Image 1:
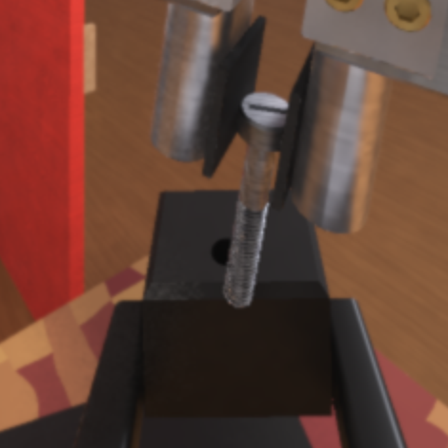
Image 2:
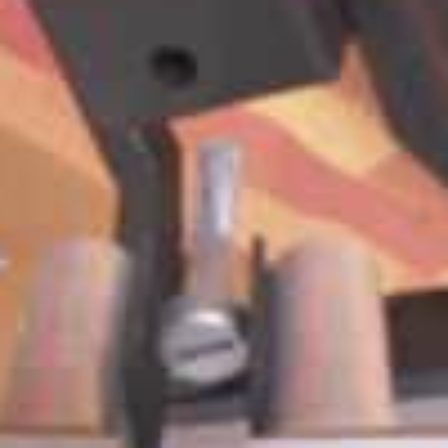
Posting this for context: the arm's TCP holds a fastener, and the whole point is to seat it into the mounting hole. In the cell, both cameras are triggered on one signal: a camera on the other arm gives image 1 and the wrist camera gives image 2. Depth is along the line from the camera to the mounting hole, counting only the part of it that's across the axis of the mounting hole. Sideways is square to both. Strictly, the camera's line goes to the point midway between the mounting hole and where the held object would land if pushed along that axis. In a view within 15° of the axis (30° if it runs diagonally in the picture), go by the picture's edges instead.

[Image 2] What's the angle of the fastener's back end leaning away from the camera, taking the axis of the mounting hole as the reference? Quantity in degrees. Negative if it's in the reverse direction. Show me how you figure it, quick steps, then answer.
Tip at (218, 153)
30 mm back along its center line: (205, 326)
If it were straight, that would be at (154, 324)
The difference has a component of 15.1 px nearer to the camera
At about 6.58 px/mm, that's 15.1 / 6.58 = 2.3 mm
Its back end leans asin(2.3 / 30) = 4° that way, so its tip points further from the camera
=> -4
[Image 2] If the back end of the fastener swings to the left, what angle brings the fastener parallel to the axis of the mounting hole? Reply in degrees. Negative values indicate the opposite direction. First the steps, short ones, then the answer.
Tip at (218, 153)
30 mm back along its center line: (205, 326)
If it were straight, that would be at (154, 324)
The difference has a component of 47.1 px to the right
At about 9.77 px/mm, that's 47.1 / 9.77 = 4.8 mm
Its back end leans asin(4.8 / 30) = 9° that way, so its tip points to the left
=> 9
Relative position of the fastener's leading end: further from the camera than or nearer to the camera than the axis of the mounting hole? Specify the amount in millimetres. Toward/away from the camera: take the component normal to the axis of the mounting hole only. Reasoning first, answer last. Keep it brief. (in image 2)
Image 2: tip at (218, 153), mounting hole at (173, 68)
Image 1: tip at (237, 293), mounting hole at (226, 251)
Let g be the gap along the axis, d the offset away from image 2's camera, and s the offset to the right in image 2
s ≈ 9.2 mm
In image 2 it looks 6.9 mm out along the axis: 0.58 g + 0.81 d - 0.05 s = 6.9
In image 1 it looks -5.5 mm out along the axis: 0.75 g - 0.48 d - 0.47 s = -5.5
Solving: g = 2.9 mm, d = 7.0 mm
=> Further, 7.0 mm
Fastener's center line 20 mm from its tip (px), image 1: (255, 184)
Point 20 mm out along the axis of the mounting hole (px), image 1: (224, 149)
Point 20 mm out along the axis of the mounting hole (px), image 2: (125, 166)
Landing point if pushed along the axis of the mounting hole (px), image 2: (224, 140)
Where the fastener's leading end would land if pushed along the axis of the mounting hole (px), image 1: (238, 309)
